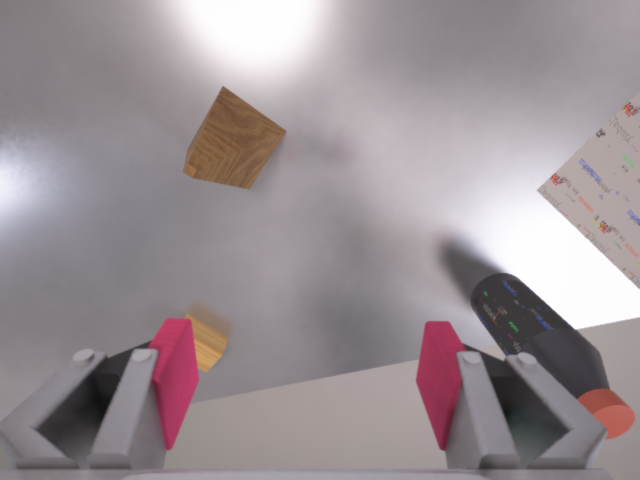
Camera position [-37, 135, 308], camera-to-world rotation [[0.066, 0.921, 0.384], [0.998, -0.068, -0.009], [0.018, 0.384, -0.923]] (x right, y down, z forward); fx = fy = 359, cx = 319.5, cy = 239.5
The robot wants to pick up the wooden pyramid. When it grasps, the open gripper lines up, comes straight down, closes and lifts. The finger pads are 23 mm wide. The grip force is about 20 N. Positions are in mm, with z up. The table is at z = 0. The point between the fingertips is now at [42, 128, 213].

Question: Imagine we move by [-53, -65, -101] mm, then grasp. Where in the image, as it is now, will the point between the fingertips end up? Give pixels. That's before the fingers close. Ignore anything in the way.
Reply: [182, 153]

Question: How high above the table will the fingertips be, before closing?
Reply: 112 mm

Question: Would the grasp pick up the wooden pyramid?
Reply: Yes
